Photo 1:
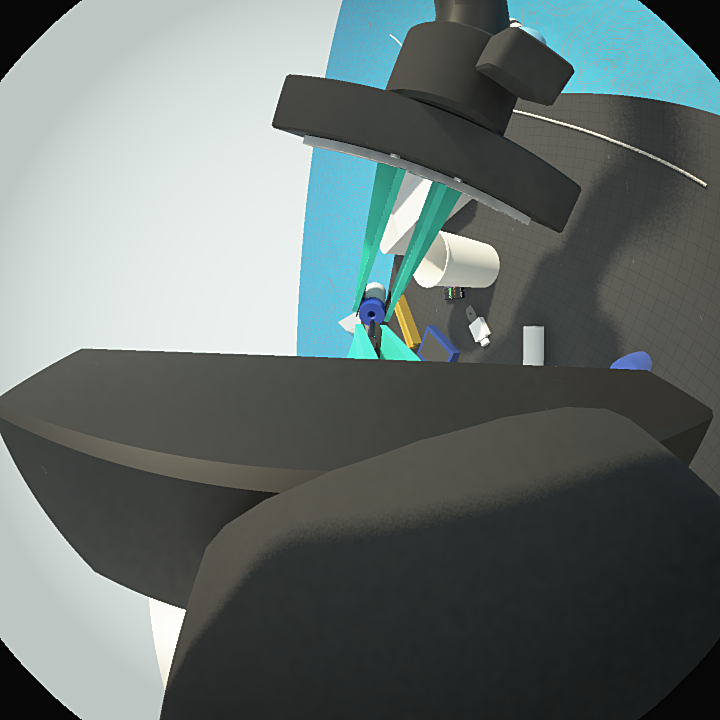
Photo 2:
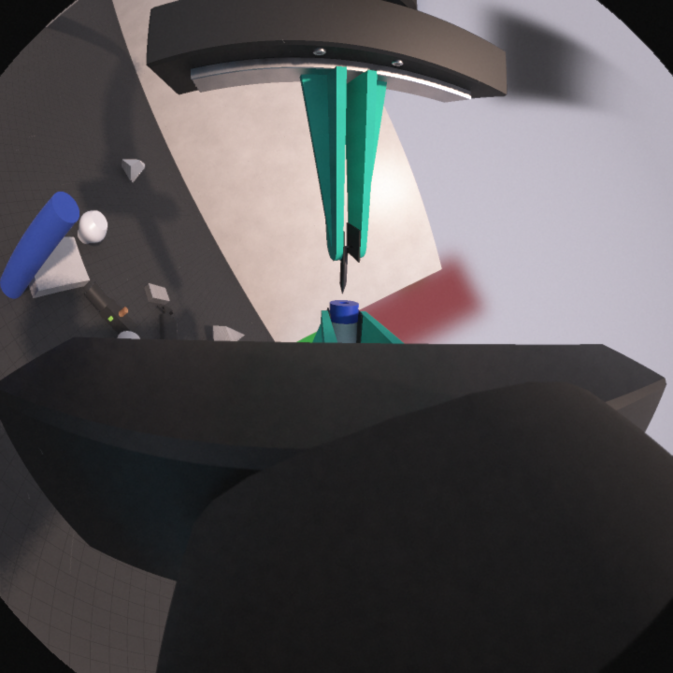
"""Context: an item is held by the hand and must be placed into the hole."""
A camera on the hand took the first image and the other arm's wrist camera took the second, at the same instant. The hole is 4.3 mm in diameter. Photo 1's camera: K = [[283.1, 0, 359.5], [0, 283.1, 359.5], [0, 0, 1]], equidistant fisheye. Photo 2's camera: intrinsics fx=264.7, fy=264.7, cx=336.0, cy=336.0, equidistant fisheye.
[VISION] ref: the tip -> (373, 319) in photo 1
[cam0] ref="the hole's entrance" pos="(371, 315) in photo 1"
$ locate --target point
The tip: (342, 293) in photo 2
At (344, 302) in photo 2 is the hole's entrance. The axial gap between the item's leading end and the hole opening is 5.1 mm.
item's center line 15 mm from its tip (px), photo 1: (371, 331)
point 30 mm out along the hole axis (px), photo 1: (367, 340)
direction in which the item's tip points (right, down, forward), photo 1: [0.11, -0.60, 0.79]
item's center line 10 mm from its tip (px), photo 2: (343, 276)
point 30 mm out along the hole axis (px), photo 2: (346, 249)
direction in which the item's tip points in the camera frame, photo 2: [-0.04, 0.94, 0.33]
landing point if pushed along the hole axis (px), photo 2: (342, 302)
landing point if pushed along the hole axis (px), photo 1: (373, 315)
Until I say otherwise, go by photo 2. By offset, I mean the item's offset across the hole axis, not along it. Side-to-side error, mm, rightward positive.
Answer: -1.3 mm
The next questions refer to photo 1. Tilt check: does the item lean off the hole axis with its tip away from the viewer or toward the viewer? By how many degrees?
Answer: 0°
